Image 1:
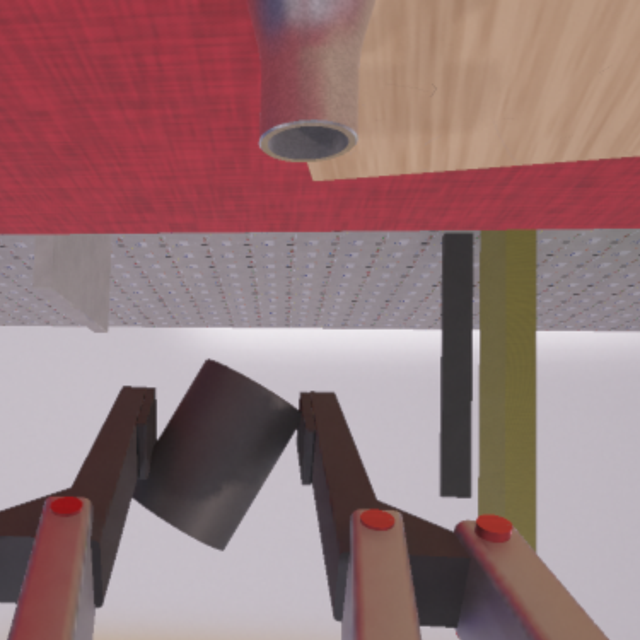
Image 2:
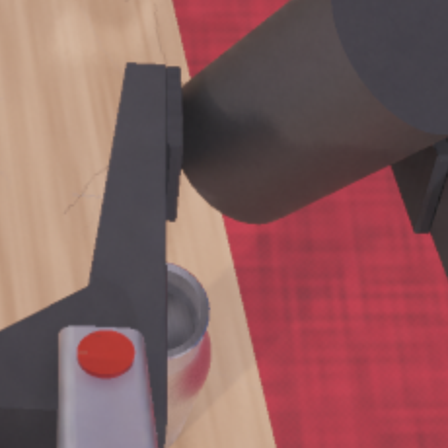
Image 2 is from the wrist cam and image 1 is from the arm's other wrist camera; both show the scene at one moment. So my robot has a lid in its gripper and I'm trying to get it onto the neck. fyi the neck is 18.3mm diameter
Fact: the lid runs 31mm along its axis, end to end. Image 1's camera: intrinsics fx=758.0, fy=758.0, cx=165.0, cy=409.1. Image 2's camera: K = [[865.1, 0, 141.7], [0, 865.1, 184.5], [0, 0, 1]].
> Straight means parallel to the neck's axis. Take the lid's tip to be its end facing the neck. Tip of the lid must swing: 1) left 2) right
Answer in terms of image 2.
2

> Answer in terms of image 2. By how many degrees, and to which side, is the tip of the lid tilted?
28° to the left

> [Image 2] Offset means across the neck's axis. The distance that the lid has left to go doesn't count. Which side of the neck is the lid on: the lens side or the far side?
the far side

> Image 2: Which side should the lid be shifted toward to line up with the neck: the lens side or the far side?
the lens side

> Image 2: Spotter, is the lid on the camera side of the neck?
No

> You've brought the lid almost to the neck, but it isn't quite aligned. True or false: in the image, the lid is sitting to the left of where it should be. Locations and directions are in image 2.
False
